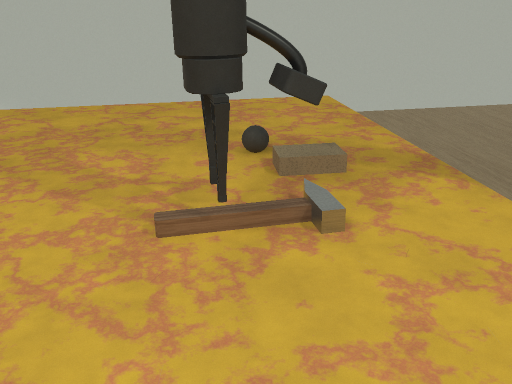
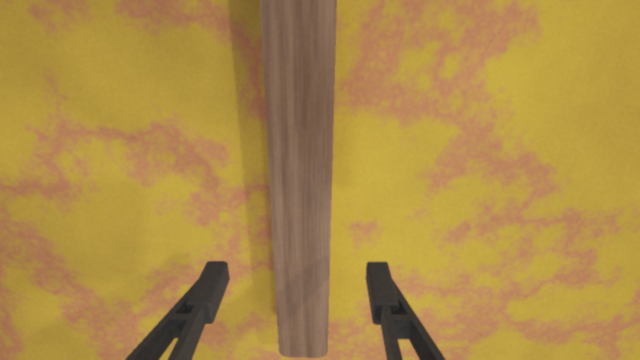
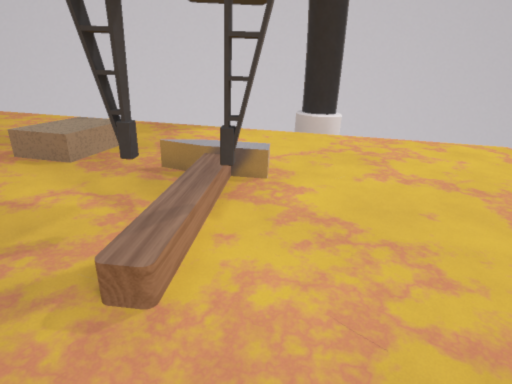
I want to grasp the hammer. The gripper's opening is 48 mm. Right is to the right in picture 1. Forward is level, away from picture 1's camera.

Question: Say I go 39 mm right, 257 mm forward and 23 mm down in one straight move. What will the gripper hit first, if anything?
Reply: The ball
